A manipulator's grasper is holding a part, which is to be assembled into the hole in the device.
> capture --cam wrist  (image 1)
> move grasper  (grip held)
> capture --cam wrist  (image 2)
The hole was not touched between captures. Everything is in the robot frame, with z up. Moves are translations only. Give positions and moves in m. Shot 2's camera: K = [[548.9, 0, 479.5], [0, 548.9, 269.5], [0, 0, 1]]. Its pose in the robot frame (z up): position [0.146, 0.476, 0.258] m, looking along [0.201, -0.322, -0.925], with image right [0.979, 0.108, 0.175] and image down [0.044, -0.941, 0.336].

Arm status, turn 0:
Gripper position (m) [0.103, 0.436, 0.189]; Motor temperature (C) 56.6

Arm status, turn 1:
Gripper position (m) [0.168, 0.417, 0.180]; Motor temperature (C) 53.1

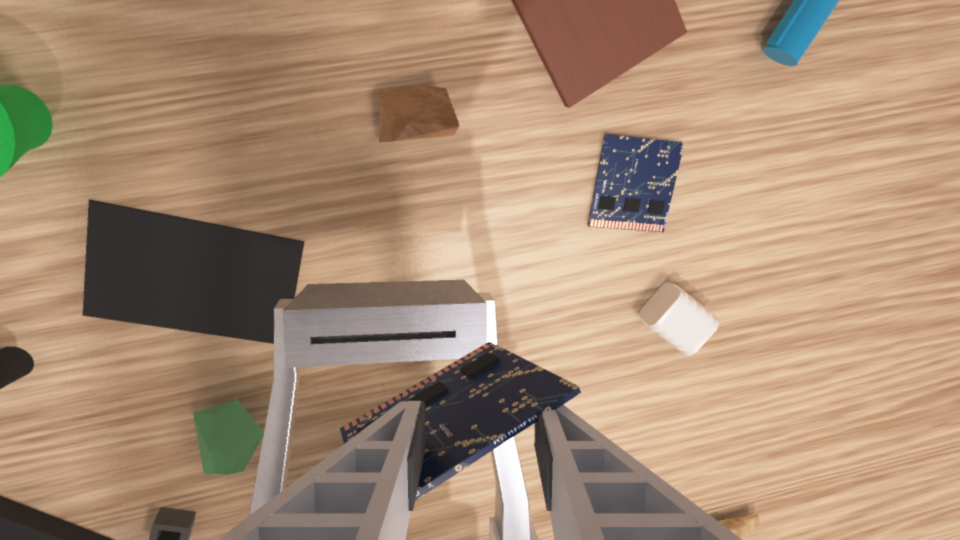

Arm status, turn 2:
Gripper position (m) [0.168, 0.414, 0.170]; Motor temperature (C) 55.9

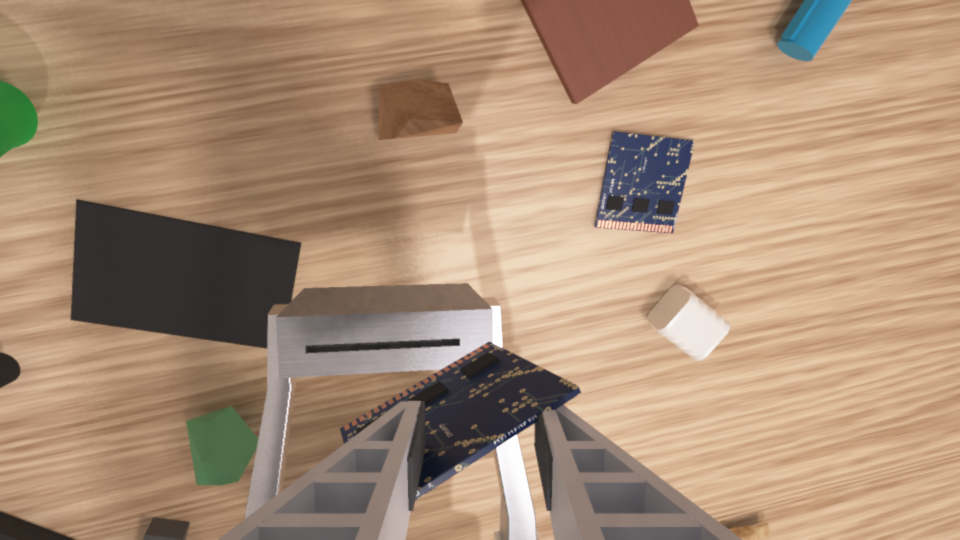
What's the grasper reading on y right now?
0.414
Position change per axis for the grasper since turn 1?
[0.000, -0.003, -0.010]
